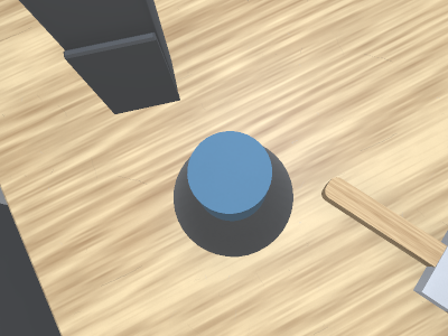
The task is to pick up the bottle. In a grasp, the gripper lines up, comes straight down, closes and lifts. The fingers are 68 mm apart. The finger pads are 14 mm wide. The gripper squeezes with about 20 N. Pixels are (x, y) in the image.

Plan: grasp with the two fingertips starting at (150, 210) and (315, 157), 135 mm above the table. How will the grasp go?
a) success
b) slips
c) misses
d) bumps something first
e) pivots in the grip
a
